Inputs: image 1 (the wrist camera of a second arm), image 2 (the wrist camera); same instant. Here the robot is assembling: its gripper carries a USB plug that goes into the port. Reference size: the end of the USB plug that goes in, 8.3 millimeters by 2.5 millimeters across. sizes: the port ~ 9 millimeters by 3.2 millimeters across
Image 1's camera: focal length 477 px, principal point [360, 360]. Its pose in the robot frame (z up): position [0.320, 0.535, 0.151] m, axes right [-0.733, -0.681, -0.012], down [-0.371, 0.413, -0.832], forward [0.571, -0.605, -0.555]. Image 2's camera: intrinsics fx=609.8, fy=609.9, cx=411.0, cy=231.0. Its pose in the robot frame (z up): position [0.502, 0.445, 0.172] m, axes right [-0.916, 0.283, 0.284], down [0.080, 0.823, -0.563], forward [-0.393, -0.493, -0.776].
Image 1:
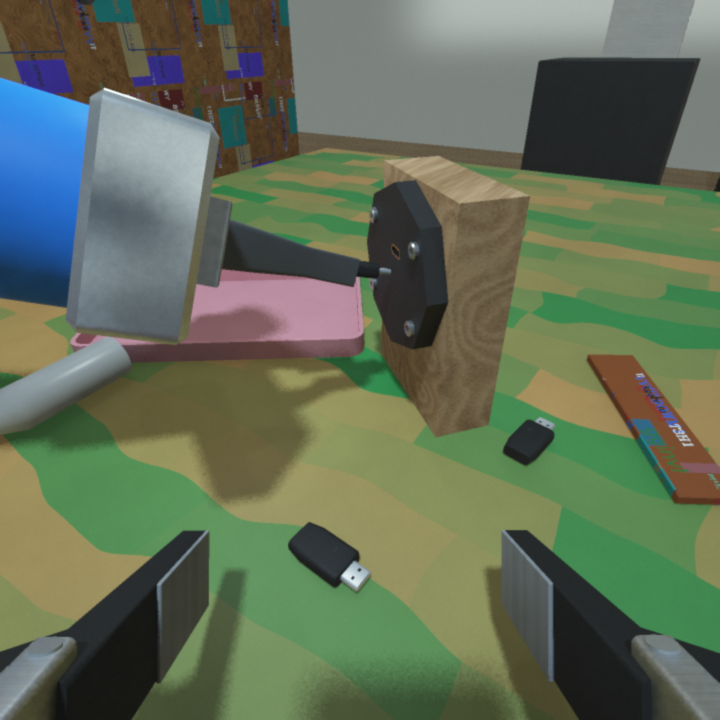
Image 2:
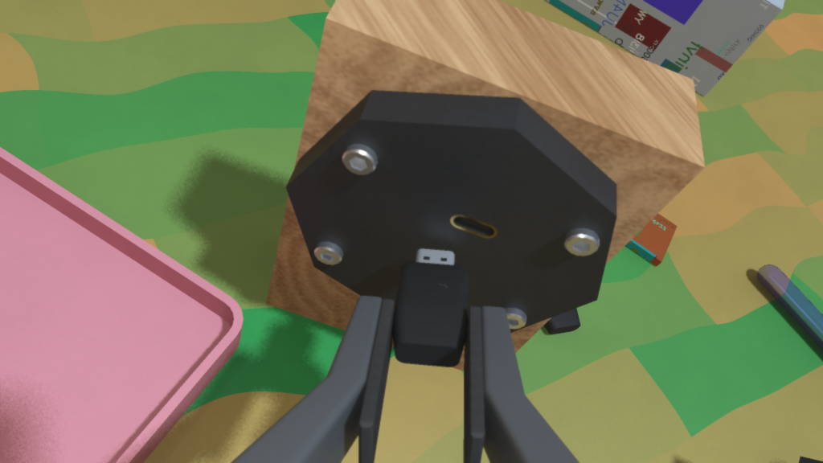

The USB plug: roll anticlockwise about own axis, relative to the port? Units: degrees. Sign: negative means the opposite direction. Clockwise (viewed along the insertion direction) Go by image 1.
17

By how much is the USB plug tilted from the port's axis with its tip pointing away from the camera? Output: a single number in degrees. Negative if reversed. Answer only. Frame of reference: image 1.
9

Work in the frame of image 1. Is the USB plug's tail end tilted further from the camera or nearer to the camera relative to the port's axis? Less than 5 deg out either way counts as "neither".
nearer

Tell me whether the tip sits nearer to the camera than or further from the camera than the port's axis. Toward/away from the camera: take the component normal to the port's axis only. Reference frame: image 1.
further

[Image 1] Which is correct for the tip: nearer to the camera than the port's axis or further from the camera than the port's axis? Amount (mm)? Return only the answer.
further, 8 mm

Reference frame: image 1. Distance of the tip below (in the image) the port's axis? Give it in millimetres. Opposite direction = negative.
8

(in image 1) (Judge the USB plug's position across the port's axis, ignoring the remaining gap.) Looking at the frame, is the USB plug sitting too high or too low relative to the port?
Too low

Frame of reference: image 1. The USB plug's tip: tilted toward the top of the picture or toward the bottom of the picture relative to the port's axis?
down

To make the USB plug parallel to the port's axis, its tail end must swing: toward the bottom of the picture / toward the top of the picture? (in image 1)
down
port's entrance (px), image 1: [395, 251]
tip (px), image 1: [387, 271]
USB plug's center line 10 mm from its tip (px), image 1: [366, 269]
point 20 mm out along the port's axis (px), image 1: [350, 257]
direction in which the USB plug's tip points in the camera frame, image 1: [0.91, 0.02, 0.42]
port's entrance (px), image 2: [473, 226]
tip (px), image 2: [435, 253]
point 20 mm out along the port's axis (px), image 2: [458, 306]
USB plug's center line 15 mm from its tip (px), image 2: [431, 300]
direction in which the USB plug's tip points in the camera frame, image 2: [0.08, -0.60, 0.80]
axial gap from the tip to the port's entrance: 2 mm
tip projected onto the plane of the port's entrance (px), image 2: [437, 246]
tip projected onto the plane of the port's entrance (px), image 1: [391, 271]
